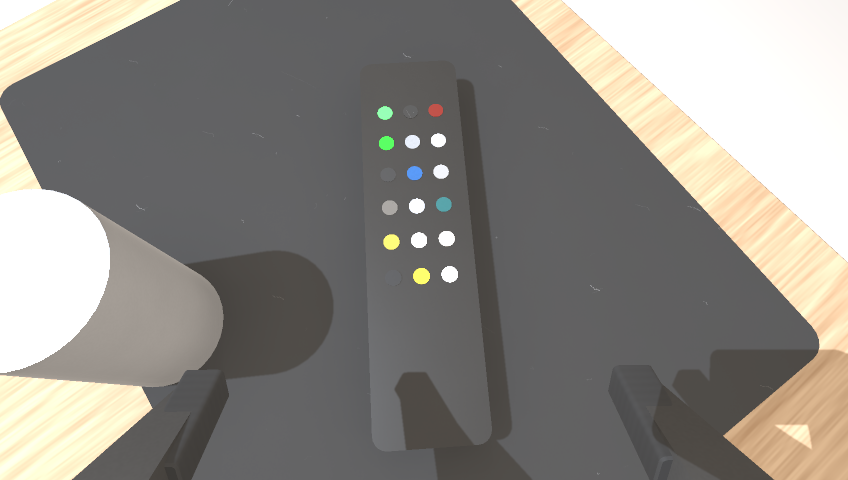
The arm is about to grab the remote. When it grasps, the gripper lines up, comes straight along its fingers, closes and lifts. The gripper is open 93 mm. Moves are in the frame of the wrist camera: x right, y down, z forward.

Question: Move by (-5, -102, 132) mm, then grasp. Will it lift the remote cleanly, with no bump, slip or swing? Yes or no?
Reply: Yes

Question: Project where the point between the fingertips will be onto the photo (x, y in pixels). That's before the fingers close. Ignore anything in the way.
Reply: (412, 104)
